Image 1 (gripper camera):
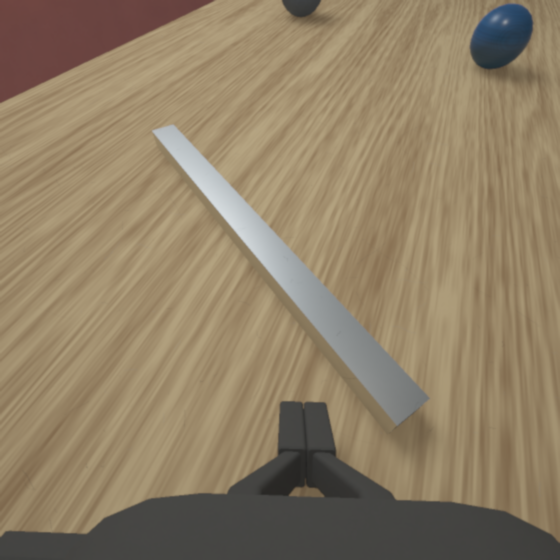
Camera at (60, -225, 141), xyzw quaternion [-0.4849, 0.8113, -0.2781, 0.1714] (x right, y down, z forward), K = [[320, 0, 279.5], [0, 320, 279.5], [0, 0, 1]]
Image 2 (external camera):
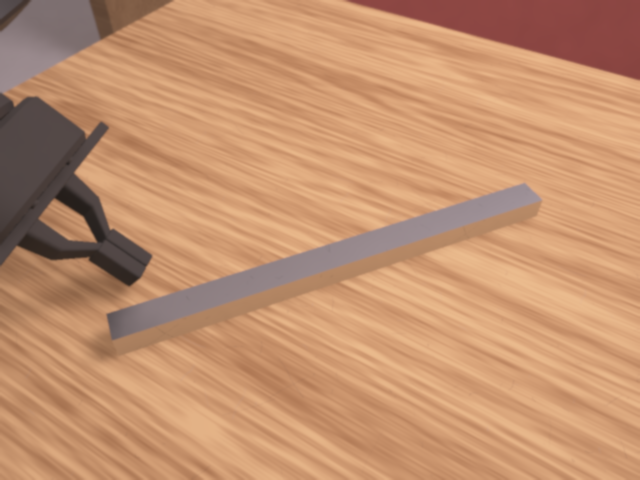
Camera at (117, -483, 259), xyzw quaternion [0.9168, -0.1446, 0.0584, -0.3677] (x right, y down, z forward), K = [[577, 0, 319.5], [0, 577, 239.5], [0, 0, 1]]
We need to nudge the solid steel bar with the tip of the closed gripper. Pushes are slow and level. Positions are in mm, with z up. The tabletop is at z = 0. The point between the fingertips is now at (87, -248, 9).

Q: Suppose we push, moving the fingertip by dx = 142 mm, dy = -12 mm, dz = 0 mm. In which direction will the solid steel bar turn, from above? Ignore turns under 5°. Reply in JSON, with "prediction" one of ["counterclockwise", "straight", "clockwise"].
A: {"prediction": "straight"}
